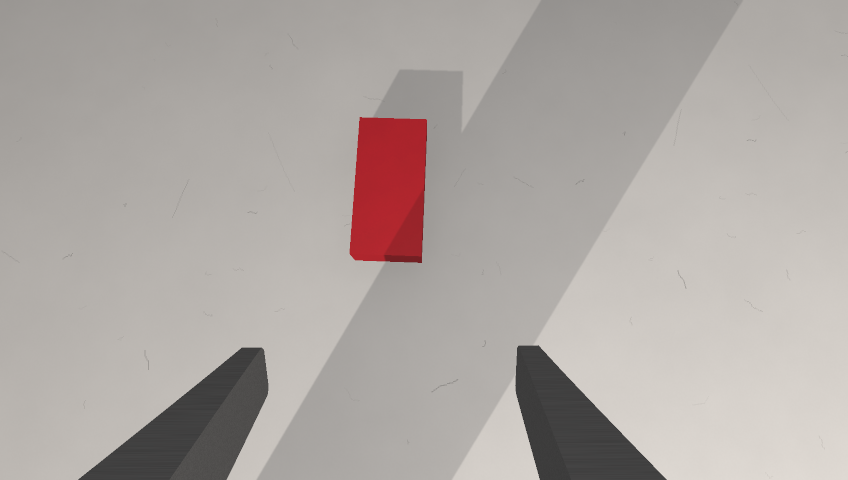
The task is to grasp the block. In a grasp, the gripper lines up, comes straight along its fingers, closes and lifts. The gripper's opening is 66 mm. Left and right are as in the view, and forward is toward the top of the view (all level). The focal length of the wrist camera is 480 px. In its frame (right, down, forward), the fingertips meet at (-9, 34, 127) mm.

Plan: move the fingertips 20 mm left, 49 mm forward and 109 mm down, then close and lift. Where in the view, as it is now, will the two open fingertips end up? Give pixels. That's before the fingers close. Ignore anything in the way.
(305, 260) and (435, 259)

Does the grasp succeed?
No.

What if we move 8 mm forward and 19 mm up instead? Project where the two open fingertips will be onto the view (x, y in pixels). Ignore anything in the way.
(241, 337) and (529, 335)

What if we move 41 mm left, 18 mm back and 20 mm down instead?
(148, 427) and (369, 425)

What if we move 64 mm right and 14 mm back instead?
(509, 425) and (767, 424)
